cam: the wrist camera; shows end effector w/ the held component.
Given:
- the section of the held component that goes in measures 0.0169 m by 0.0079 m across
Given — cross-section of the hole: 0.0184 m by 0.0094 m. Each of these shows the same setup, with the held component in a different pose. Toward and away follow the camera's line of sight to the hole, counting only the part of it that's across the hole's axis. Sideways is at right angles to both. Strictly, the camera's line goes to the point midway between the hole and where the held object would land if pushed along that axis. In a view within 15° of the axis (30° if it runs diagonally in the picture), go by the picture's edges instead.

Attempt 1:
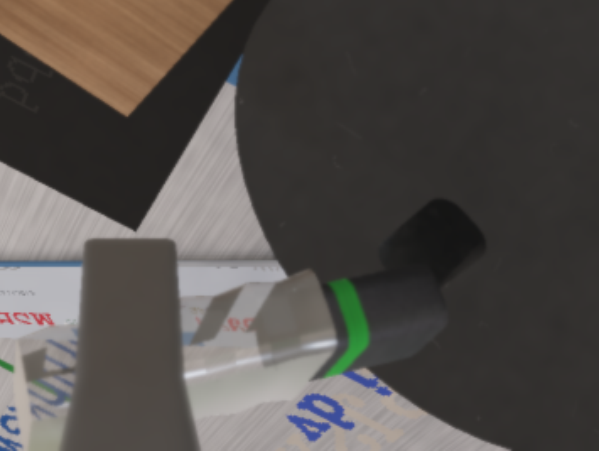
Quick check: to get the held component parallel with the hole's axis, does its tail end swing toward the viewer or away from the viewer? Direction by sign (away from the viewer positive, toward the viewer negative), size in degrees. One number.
-17.2
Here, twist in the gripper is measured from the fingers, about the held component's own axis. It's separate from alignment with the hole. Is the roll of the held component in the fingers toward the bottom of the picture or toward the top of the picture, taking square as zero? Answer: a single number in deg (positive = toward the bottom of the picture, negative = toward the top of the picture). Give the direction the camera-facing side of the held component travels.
29.9
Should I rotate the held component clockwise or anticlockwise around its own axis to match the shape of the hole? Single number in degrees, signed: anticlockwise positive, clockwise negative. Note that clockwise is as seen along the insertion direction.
-1.9
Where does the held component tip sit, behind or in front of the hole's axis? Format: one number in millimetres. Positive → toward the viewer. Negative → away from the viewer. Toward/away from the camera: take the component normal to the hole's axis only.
3
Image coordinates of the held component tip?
[418, 309]

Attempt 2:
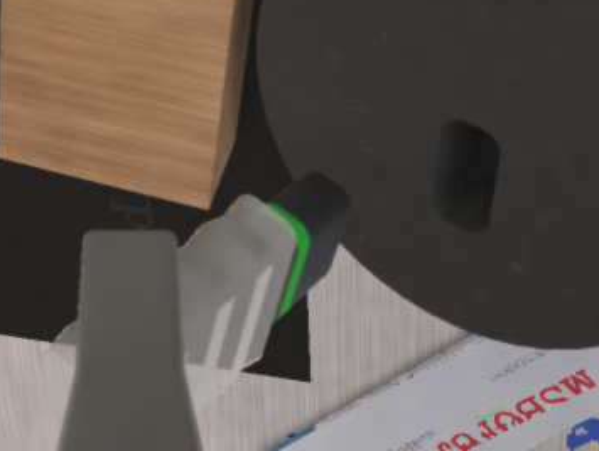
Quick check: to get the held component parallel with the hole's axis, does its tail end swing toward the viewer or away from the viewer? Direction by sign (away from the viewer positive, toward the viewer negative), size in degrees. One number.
0.0
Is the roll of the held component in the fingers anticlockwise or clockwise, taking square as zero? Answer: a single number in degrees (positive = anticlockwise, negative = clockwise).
-10.7
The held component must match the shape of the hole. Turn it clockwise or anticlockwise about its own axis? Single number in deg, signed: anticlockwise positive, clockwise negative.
10.7
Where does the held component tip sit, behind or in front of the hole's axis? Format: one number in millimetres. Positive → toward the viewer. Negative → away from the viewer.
-6
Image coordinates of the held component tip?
[318, 222]

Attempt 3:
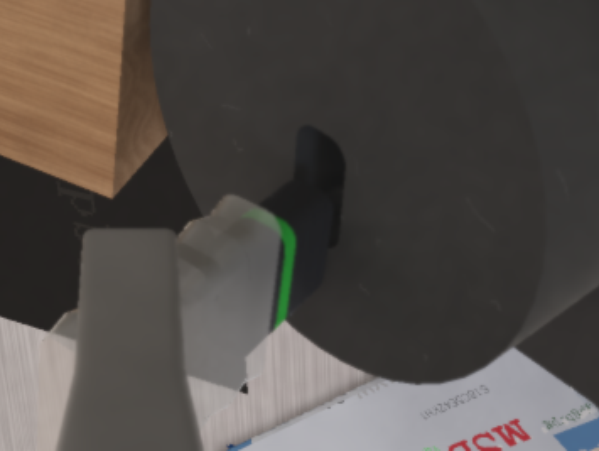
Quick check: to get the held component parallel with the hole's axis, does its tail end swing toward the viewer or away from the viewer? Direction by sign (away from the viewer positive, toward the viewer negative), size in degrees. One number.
12.4
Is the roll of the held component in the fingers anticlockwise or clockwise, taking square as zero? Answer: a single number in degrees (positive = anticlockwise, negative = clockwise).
-0.5
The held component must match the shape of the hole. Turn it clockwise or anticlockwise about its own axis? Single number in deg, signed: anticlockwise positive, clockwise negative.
0.3
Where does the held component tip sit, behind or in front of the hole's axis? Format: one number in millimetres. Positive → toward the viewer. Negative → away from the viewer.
-6
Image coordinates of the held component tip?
[305, 233]

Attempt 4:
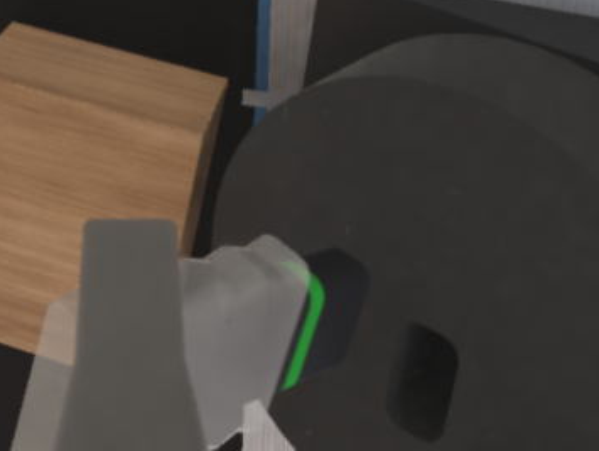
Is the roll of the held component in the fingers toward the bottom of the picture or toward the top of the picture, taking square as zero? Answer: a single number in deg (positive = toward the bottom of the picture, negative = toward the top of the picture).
2.4
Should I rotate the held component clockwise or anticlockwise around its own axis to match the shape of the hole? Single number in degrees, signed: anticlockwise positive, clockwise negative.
4.4
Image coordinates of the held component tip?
[336, 306]

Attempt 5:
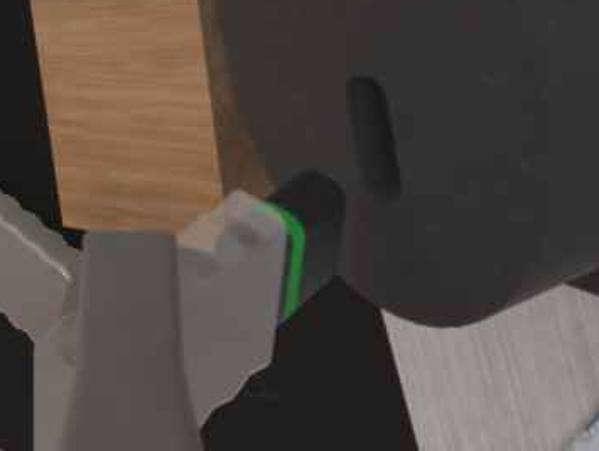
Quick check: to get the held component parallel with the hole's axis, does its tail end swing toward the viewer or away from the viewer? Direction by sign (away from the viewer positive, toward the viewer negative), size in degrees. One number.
15.0
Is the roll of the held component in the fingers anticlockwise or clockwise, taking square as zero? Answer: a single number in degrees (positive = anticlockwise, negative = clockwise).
-2.6
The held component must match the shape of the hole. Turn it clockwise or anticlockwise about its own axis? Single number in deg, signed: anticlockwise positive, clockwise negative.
25.7
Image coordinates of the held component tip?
[318, 222]

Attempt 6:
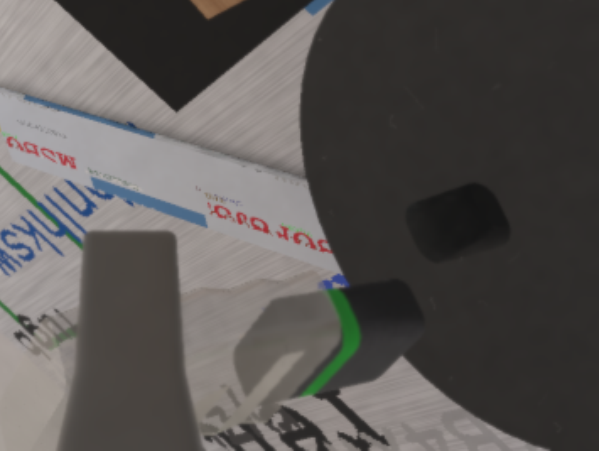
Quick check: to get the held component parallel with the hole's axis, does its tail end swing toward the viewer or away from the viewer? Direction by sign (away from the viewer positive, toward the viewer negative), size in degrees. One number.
-3.2
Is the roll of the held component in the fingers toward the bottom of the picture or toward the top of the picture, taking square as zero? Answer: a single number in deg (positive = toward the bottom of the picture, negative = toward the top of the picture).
23.0
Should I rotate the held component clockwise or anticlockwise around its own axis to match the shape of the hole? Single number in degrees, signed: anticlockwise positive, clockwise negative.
-20.8
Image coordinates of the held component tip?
[387, 329]
